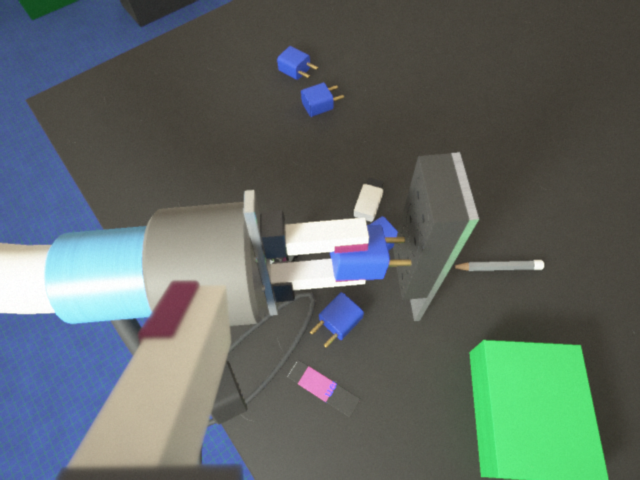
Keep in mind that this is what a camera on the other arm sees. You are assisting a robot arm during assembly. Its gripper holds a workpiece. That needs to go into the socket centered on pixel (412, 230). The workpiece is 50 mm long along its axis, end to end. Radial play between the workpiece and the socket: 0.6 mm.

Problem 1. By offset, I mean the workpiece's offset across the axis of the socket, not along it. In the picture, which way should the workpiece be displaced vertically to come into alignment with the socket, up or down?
Up

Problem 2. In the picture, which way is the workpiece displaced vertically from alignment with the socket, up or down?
Down

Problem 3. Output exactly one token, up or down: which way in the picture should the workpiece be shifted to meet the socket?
up

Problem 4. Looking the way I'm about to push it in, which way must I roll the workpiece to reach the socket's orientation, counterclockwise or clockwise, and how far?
Clockwise, 11°.

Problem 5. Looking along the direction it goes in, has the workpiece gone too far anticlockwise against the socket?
Yes

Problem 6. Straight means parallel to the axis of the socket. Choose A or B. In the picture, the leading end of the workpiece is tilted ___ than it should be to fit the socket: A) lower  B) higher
A

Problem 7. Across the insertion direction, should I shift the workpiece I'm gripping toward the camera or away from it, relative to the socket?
I should shift it away from the camera.

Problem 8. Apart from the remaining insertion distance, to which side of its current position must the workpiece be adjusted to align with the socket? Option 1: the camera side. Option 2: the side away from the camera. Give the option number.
2

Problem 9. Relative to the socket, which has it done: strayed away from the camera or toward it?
toward

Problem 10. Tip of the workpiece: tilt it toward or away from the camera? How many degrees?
Toward, 7°

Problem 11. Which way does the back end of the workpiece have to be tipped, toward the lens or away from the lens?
Away from the lens
